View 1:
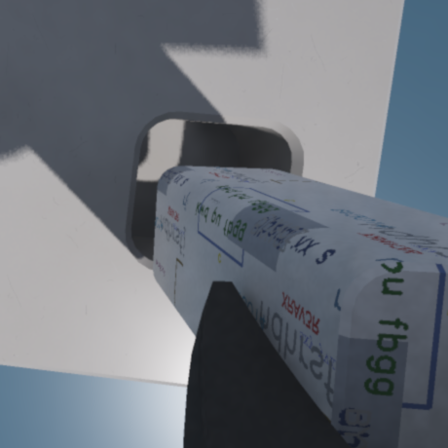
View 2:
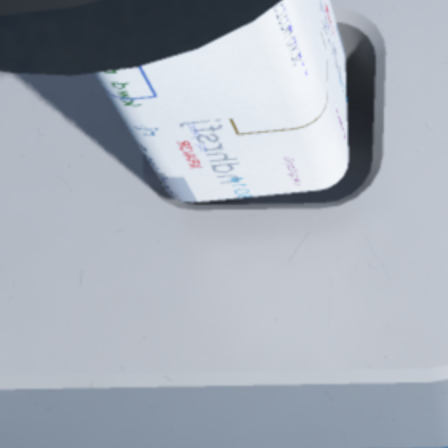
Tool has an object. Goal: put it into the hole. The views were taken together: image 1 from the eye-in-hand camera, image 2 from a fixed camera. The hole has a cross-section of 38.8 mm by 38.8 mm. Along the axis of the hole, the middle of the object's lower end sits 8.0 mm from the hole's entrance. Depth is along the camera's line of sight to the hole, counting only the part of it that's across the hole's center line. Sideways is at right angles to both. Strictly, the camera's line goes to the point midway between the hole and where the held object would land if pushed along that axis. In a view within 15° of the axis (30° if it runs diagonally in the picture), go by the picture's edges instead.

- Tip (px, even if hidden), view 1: (220, 230)
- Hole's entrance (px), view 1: (213, 196)
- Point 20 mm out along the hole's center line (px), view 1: (246, 210)
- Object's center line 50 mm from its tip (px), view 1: (323, 300)
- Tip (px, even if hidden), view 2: (256, 116)
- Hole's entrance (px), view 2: (267, 104)
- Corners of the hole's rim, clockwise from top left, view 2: (171, 17), (376, 15), (370, 197), (148, 200)
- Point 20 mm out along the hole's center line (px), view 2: (249, 44)
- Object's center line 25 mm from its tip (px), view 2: (223, 39)
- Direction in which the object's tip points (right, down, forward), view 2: [0.04, 0.48, 0.88]
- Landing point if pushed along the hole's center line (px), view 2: (263, 138)
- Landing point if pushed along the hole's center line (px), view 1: (208, 224)

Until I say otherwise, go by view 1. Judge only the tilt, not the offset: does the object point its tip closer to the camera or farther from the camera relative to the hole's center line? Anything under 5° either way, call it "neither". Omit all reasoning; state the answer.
neither

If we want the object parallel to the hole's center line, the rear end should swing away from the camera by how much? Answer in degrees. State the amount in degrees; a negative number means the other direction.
2

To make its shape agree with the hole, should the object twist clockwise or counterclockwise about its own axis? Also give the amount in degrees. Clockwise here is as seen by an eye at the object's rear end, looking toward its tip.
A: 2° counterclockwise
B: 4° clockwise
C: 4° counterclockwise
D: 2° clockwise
B

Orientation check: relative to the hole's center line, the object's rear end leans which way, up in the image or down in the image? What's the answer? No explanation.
Down

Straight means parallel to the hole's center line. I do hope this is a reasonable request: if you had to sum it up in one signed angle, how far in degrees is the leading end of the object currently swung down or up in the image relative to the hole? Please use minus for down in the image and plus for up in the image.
+2°

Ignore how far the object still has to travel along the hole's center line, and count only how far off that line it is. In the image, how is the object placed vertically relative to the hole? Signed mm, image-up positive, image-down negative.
-6.8 mm

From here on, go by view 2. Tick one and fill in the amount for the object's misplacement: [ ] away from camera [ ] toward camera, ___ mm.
Toward camera, 6.8 mm

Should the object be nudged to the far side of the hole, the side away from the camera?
Yes
